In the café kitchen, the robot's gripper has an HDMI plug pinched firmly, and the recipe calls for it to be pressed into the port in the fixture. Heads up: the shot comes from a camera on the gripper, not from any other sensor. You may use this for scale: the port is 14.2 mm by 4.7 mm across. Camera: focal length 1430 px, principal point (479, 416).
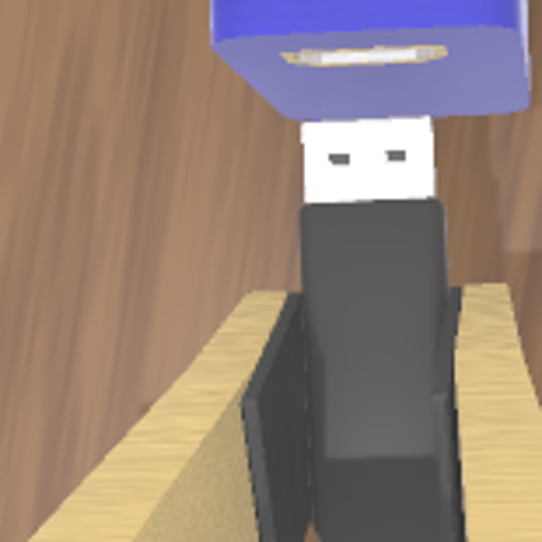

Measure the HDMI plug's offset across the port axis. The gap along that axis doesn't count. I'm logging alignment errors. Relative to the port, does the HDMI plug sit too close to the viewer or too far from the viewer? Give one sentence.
It sits too far from the viewer.
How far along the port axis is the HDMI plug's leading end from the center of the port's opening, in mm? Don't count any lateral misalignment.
4.7 mm
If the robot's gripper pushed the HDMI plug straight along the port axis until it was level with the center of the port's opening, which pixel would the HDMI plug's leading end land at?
(367, 79)
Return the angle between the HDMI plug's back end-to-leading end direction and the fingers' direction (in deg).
66.1
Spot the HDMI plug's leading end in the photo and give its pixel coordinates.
(368, 122)
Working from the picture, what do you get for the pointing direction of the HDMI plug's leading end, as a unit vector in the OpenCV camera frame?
[-0.04, -1.00, -0.03]
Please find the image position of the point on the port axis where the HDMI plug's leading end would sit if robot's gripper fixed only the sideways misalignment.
(368, 102)
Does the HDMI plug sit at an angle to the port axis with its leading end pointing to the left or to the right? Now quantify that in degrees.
0.4° left
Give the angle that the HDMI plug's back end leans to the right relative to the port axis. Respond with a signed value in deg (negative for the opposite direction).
+0.4
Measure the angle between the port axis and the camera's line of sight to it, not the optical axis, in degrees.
77.4
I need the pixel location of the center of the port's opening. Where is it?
(366, 56)
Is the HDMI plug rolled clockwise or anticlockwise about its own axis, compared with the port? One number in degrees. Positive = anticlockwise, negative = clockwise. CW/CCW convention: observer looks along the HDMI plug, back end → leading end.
0.0
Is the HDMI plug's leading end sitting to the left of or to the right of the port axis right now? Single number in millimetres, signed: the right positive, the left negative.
0.0
